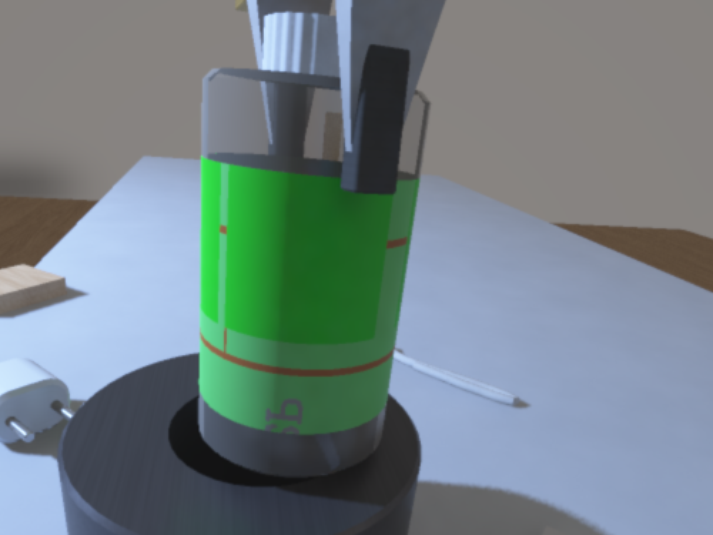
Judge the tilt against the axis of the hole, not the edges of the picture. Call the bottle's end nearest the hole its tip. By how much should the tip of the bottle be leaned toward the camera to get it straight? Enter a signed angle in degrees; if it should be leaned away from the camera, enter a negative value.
-2.5°

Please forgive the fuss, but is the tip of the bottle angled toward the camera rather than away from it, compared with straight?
Yes

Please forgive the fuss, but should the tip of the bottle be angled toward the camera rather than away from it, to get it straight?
No

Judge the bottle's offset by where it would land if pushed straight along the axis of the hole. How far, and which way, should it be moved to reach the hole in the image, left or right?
8 mm left

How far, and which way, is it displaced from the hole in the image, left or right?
8 mm right

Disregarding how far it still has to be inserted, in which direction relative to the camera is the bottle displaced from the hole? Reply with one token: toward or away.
toward

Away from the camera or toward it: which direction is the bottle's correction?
Away from the camera.
